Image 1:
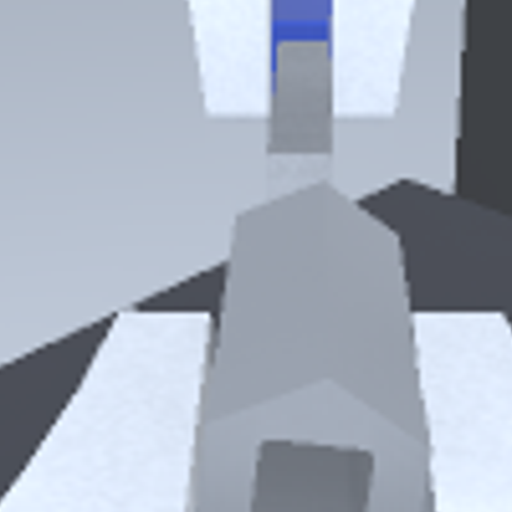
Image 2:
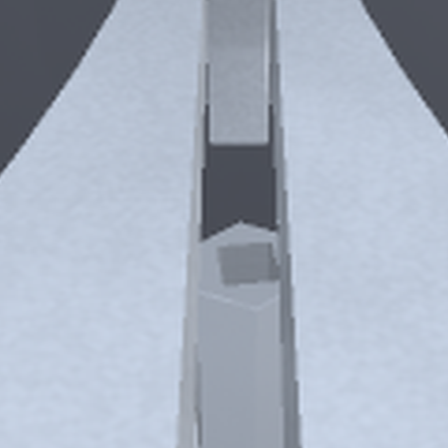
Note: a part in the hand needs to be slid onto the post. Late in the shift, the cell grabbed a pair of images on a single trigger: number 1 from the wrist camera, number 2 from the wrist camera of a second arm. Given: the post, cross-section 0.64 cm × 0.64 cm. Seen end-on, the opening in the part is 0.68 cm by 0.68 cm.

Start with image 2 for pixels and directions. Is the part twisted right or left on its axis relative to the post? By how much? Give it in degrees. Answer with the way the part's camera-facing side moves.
7.4° right
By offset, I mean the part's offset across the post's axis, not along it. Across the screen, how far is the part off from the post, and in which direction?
1.1 mm to the right
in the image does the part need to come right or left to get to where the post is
left
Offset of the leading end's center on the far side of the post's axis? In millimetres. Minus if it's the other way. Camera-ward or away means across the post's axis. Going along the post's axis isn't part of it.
0.6
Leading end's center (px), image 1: (311, 268)
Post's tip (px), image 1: (299, 186)
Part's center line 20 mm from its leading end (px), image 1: (310, 365)
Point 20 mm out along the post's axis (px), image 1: (297, 255)
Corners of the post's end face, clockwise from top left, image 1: (265, 153), (333, 154), (333, 218), (266, 218)
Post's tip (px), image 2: (238, 124)
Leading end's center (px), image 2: (248, 263)
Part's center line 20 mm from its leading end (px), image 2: (247, 369)
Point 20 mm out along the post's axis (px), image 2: (238, 257)
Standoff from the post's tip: 21.5 mm
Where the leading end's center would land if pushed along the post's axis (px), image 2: (248, 121)
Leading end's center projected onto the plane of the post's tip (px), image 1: (311, 192)
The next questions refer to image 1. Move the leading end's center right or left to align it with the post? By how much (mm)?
1.1 mm left
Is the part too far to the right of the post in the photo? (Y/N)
Y
